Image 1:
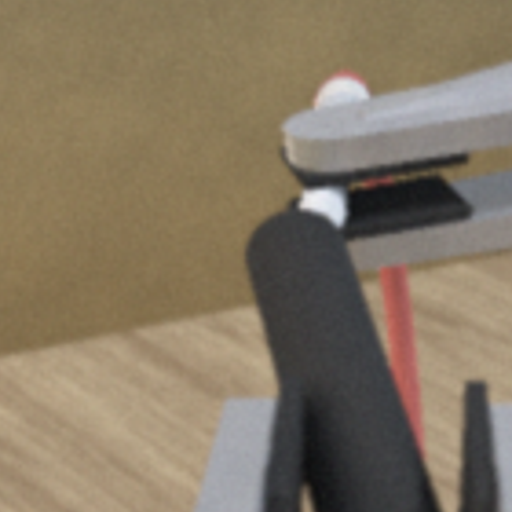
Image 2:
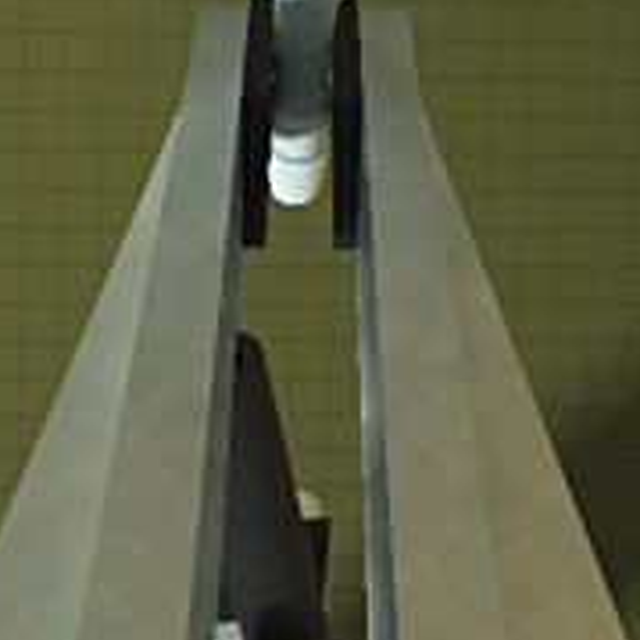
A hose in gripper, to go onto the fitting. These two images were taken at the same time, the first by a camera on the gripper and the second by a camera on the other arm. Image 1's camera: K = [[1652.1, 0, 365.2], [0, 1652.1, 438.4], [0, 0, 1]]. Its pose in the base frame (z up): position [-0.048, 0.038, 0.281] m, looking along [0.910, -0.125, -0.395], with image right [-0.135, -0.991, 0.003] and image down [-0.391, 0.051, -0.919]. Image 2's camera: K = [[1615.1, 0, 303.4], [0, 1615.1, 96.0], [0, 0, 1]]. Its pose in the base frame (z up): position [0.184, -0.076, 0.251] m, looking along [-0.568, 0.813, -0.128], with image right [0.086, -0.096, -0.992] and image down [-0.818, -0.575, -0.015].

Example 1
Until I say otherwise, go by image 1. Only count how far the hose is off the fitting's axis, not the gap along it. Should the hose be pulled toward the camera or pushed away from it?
pushed
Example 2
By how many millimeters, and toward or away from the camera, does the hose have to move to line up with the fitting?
5.7 mm away from the camera.
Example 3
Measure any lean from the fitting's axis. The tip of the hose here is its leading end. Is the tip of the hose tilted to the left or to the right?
The tip is tilted to the left.
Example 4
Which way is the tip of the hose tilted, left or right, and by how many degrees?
Left, 16 degrees
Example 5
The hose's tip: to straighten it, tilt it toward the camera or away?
Away, by 8°.
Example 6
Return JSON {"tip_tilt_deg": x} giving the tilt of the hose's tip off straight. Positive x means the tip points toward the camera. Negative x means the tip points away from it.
{"tip_tilt_deg": 8}
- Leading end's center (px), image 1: (294, 251)
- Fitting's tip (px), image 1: (318, 228)
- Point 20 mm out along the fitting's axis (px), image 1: (303, 304)
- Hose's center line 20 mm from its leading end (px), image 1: (337, 388)
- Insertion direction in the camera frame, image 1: [0.04, -0.44, 0.89]
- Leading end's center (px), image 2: (215, 360)
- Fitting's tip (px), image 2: (294, 186)
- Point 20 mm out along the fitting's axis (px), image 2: (285, 342)
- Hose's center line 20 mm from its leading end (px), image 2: (256, 520)
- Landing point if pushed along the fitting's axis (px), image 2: (217, 184)
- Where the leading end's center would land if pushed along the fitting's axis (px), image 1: (313, 169)
